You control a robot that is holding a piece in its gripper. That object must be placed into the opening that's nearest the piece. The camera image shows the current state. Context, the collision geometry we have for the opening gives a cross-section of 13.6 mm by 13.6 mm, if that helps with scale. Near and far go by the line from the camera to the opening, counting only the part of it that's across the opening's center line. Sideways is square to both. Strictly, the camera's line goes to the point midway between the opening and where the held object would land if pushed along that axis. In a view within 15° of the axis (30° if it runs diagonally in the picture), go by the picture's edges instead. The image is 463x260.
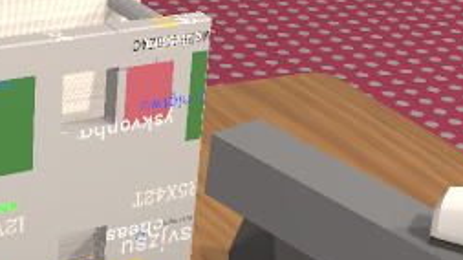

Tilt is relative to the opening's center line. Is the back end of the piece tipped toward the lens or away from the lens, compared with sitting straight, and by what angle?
Away from the lens, 10.1°
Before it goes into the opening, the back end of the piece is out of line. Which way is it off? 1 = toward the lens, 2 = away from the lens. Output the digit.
2
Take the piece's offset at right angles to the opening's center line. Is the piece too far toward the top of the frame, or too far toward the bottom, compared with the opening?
Too far toward the top
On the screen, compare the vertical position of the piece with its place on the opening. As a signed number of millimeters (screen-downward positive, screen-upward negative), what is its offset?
-7.6 mm
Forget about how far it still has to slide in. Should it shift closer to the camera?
Yes
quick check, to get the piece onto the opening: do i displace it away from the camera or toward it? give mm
toward the camera, 4.1 mm
